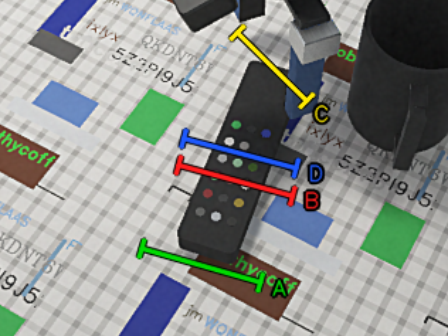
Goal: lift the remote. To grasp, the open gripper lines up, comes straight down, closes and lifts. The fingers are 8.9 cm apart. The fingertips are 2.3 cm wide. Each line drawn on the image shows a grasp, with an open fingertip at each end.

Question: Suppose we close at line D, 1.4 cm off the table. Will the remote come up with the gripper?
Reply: Yes
